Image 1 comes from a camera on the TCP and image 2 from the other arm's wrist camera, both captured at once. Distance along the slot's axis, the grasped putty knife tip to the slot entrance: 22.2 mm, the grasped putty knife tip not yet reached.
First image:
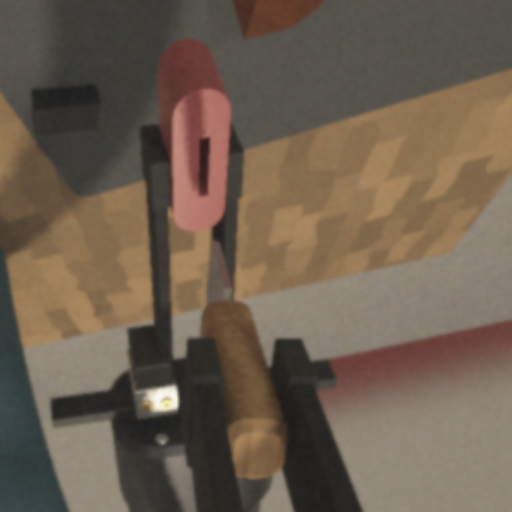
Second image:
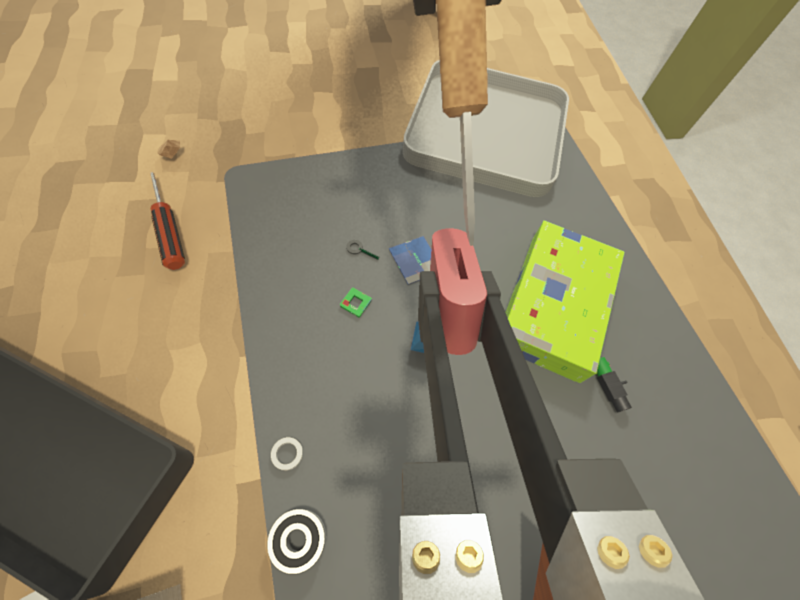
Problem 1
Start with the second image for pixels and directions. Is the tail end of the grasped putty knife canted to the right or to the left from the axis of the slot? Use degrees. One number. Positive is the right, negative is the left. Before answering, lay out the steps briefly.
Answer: Tip at (470, 240)
50 mm back along its center line: (463, 70)
If it were straight, that would be at (494, 71)
The difference has a component of 33.0 px to the left
At about 3.72 px/mm, that's 33.0 / 3.72 = 8.9 mm
Its tail end leans asin(8.9 / 50) = 10° that way, so its tip points to the right
So: -10

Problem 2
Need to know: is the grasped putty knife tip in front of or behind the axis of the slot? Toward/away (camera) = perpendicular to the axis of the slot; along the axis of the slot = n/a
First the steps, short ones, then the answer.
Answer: The second image: tip at (470, 240), slot at (460, 262)
The first image: tip at (210, 264), slot at (204, 168)
Let g be the gap along the axis, d the offset away from the second image's camera, and s the offset to the right in the second image
s ≈ 2.3 mm
In the second image it looks 7.6 mm out along the axis: 0.82 g + 0.57 d = 7.6
In the first image it looks 27.7 mm out along the axis: 0.64 g - 0.68 d + 0.36 s = 27.7
Solving: g = 22.2 mm, d = -18.6 mm
So: In front

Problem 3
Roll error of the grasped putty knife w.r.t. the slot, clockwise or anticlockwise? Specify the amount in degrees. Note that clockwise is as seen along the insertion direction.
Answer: Clockwise, 6°

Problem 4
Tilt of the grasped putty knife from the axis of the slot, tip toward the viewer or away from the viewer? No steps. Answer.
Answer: Toward

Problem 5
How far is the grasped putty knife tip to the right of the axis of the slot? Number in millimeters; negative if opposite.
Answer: 2.3

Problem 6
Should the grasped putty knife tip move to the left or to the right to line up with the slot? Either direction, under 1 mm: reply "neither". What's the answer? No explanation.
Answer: Left
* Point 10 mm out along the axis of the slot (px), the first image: (210, 189)
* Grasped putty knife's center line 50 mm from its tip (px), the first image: (229, 345)
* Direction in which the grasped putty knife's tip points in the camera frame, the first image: [-0.01, -0.55, 0.84]
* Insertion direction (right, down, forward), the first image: [-0.13, -0.80, 0.58]
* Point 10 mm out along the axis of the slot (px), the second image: (463, 241)
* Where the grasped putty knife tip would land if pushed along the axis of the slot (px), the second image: (462, 292)
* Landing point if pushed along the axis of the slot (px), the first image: (196, 215)
